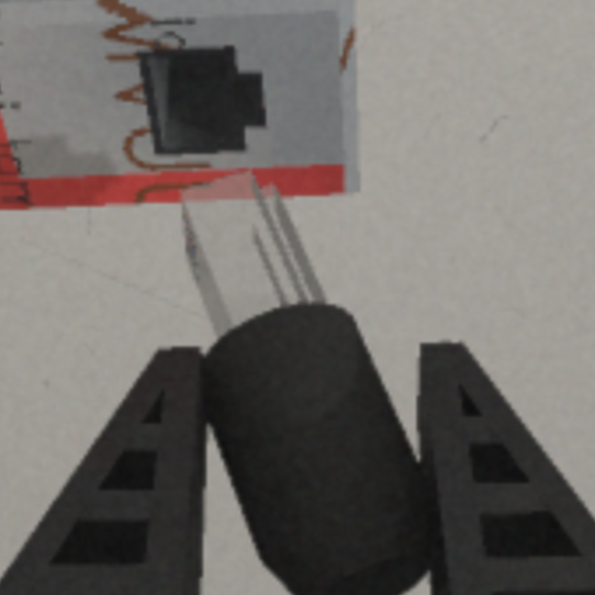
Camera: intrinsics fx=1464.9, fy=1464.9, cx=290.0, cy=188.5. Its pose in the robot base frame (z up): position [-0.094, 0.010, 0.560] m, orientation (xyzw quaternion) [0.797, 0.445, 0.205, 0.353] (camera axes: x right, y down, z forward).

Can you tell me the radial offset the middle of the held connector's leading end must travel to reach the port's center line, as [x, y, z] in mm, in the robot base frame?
[-3.6, -0.6, 0.0]

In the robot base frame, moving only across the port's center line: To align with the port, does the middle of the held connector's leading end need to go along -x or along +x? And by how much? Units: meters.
0.0036 m -x

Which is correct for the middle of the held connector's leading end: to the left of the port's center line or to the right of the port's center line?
Right

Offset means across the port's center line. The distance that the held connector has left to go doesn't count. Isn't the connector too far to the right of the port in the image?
Yes
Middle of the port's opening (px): (193, 102)

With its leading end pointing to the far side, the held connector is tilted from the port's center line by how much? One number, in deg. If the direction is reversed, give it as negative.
-6

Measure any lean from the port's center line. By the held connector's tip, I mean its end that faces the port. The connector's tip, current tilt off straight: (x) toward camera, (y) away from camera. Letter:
x

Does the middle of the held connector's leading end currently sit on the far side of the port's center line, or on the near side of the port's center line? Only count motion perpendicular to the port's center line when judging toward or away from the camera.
Far side

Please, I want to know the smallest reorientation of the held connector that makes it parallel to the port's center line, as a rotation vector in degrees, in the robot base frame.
[13, -16, 0]
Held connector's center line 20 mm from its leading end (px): (294, 402)

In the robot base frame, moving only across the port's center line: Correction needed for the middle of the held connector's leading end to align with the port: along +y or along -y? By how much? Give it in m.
0.0006 m -y

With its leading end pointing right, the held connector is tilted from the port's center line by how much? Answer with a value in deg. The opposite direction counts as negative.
-20
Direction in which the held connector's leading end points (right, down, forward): [-0.35, -0.77, 0.53]
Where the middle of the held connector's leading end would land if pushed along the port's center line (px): (219, 123)

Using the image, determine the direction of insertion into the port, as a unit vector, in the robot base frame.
[0.00, 0.00, -1.00]
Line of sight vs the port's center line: 45 degrees
